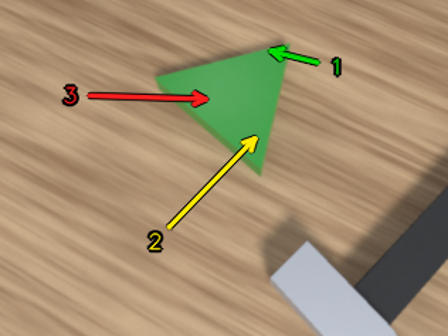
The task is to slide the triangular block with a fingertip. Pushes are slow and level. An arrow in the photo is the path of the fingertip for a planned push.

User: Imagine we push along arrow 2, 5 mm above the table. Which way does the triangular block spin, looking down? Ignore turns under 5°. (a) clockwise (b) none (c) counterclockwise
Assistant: c
